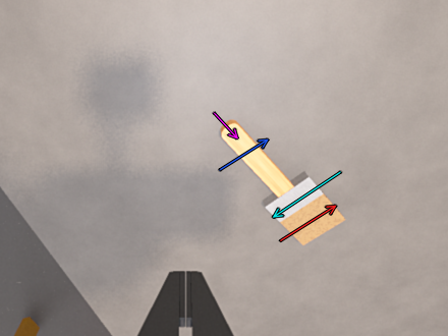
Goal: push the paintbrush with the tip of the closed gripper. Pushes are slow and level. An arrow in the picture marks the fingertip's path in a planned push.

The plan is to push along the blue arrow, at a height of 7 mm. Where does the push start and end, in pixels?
From (219, 169) to (267, 139)

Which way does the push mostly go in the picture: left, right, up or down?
right

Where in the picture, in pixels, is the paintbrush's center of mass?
(287, 192)

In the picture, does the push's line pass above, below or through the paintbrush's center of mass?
Above it

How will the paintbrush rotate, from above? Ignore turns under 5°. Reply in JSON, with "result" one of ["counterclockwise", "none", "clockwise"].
{"result": "clockwise"}
